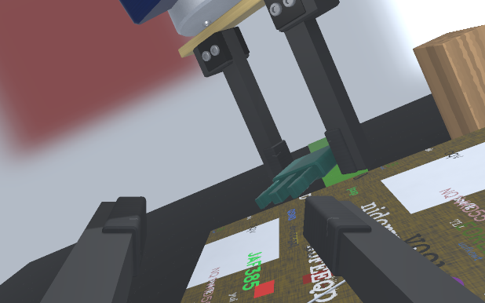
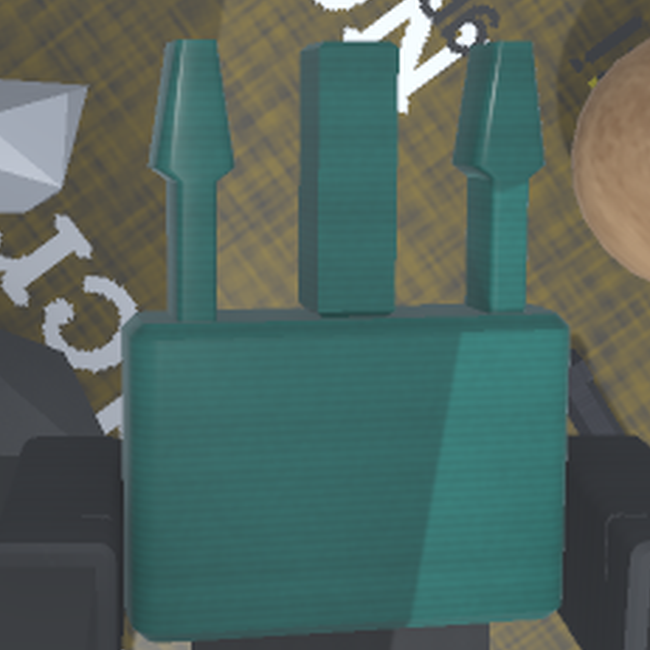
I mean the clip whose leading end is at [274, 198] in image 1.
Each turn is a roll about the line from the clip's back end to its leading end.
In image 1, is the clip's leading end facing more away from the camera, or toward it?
Toward

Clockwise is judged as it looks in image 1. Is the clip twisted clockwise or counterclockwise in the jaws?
Counterclockwise
